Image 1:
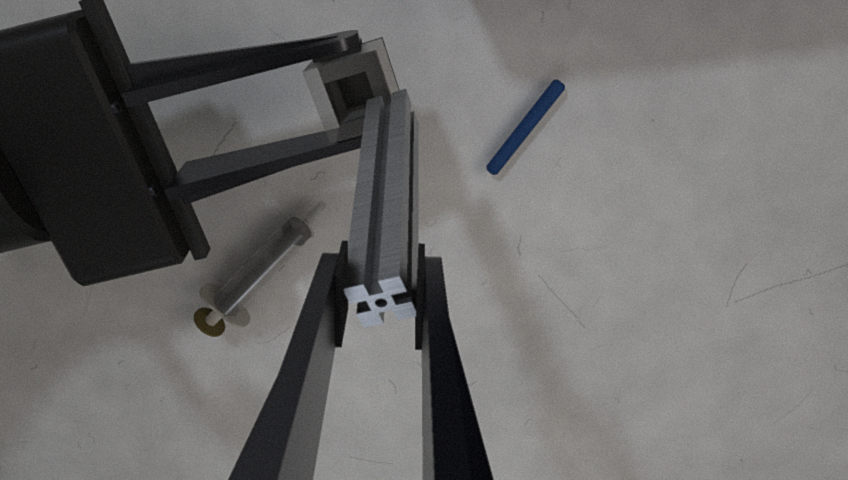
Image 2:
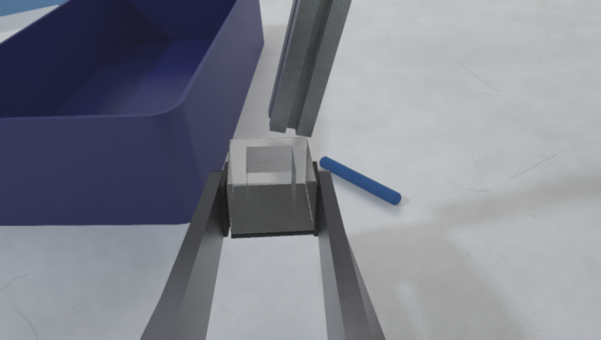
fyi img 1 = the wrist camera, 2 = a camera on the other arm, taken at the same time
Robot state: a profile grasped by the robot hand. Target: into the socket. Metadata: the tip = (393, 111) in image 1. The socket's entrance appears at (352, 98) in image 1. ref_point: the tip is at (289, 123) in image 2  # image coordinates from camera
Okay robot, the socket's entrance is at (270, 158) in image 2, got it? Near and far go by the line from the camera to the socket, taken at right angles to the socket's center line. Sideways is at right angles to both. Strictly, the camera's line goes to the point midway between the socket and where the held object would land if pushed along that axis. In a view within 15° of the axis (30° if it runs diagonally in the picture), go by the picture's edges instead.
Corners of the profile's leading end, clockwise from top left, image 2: (268, 110), (306, 117), (311, 137), (269, 130)
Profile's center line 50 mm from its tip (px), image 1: (388, 192)
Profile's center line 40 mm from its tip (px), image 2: (317, 15)
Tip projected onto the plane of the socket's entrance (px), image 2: (288, 137)
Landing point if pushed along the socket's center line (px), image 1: (394, 107)
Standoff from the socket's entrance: 5.7 mm
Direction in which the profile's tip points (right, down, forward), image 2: [-0.24, 0.80, 0.54]
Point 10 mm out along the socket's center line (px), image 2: (269, 133)
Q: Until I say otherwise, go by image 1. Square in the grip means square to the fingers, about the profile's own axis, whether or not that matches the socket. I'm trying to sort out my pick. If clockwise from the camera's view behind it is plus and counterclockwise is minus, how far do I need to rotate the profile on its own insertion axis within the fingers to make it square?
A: 20°
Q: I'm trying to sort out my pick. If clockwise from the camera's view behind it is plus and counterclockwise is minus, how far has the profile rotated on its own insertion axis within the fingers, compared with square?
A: -20°
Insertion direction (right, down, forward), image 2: [-0.02, 0.82, 0.57]
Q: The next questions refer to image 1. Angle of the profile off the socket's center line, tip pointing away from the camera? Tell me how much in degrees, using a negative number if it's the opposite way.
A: -10
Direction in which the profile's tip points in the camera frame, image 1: [0.00, -0.65, 0.76]
